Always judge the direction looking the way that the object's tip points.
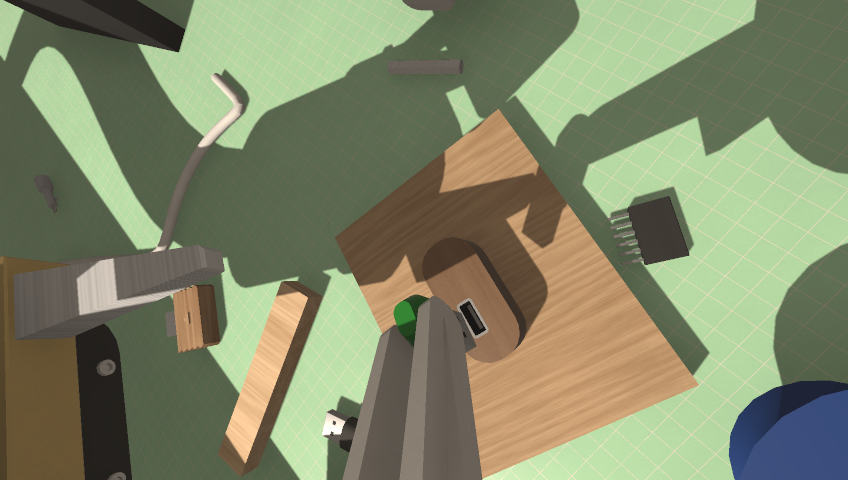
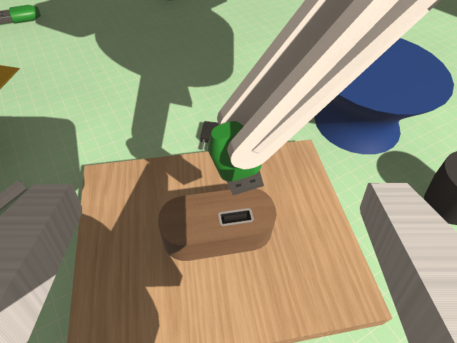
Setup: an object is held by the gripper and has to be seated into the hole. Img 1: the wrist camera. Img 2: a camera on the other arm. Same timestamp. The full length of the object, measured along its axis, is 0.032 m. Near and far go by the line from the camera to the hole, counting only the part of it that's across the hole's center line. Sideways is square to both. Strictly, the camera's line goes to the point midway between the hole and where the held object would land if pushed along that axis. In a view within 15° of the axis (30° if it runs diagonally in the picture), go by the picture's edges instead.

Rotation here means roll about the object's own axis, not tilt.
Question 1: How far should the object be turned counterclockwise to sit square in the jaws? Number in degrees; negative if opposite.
3
